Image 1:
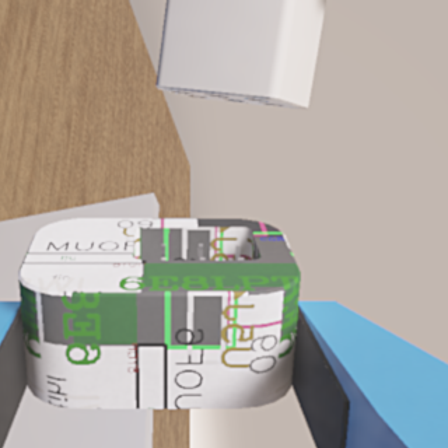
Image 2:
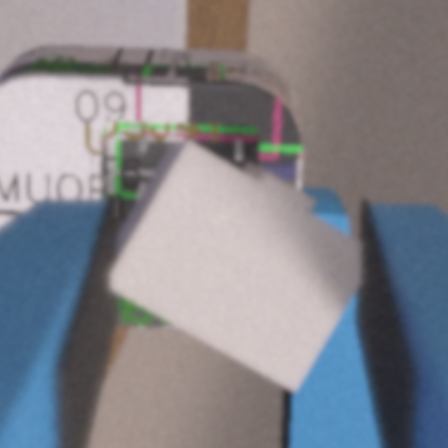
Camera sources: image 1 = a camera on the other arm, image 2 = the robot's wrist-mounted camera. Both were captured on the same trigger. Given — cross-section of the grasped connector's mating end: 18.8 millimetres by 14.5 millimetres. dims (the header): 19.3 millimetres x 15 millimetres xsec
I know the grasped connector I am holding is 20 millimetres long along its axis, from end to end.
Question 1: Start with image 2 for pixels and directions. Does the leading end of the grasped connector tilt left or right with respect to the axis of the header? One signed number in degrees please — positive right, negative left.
-6

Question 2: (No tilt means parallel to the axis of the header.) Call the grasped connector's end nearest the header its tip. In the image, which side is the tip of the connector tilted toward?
Left

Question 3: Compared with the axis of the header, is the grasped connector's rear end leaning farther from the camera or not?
No

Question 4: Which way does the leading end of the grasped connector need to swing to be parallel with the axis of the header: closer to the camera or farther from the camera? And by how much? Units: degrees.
Closer, 13°

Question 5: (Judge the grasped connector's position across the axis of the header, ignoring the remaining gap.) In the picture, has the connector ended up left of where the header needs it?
No

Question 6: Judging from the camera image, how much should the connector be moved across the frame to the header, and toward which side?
4.9 mm toward the left

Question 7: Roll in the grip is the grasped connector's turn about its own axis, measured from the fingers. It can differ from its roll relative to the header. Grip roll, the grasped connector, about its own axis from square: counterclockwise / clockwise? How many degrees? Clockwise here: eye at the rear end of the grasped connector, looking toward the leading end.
Clockwise, 30°

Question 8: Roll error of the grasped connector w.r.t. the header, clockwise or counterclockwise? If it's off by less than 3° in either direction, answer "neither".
Clockwise

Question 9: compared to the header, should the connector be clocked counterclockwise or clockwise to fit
counterclockwise

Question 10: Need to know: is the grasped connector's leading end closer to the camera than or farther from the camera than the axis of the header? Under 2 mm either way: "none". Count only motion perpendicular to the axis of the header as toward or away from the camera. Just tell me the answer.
none
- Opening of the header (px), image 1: (195, 242)
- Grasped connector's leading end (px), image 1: (232, 99)
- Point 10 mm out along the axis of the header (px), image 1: (196, 180)
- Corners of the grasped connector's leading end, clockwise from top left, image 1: (152, 87), (276, 99), (310, 110), (196, 98)
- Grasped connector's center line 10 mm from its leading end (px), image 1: (243, 25)
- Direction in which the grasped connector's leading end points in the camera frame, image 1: [-0.13, 0.96, 0.25]
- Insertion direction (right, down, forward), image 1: [0.00, 0.89, 0.45]
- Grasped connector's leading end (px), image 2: (216, 240)
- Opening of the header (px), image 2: (179, 182)
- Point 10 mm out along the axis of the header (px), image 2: (175, 208)
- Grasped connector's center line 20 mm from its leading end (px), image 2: (242, 268)
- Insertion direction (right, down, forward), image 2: [0.02, -0.35, 0.94]
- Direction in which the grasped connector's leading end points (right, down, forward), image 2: [-0.12, -0.14, 0.98]
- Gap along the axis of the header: 21.8 mm
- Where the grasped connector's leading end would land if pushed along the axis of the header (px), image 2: (220, 180)
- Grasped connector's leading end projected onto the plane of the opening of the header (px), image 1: (226, 241)

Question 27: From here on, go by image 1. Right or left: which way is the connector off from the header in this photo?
It's off to the right.

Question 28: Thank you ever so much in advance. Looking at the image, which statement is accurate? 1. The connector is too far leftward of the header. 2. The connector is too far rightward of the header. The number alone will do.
2
